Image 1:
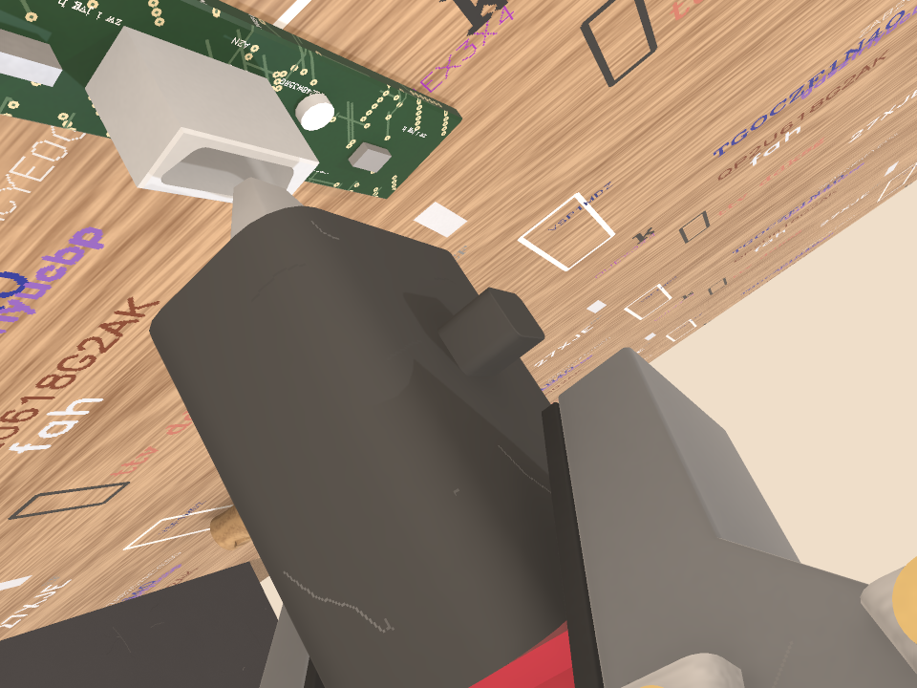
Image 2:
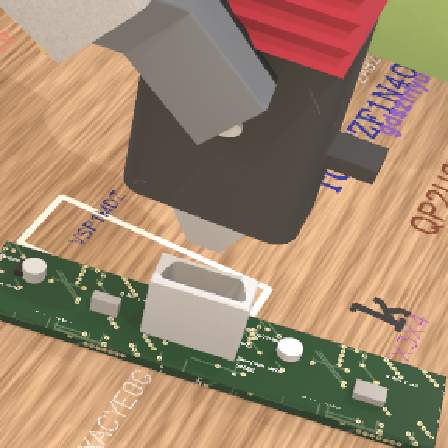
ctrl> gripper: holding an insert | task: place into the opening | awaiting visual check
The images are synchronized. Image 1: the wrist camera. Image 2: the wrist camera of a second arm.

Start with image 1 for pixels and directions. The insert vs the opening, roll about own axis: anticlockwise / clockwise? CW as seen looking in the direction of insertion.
clockwise
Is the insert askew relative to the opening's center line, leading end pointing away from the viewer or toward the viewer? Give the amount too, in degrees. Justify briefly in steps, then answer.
If it were straight, the insert would be seen about 56° from end-on
It's seen about 56° from end-on
Its rear end leans 56 - 56 = 0°
Final answer: 0 deg
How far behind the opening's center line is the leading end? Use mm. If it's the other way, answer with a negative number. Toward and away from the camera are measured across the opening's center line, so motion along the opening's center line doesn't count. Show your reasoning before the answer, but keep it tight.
Image 1: leading end at (262, 189), opening at (236, 176)
Image 2: leading end at (204, 244), opening at (205, 280)
Let g be the gap along the axis, d the offset away from image 1's camera, and s the offset to the right in image 1
s ≈ 1.8 mm
In image 1 it looks 2.6 mm out along the axis: 0.82 g + 0.58 d - 0.01 s = 2.6
In image 2 it looks 7.4 mm out along the axis: 0.74 g - 0.43 d + 0.52 s = 7.4
Solving: g = 6.2 mm, d = -4.3 mm
Final answer: -4.3
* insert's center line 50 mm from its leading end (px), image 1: (484, 567)
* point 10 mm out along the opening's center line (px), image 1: (272, 237)
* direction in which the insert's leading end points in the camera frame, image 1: [-0.52, -0.81, 0.27]
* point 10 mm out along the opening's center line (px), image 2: (214, 245)
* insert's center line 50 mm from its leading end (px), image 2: (257, 35)
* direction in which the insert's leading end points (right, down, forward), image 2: [-0.07, 0.61, 0.79]
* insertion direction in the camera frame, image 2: [-0.07, 0.61, 0.79]
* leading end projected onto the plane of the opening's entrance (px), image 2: (199, 265)
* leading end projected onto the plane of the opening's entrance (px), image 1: (239, 150)
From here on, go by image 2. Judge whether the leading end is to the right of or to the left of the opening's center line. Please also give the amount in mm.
left, 2.1 mm
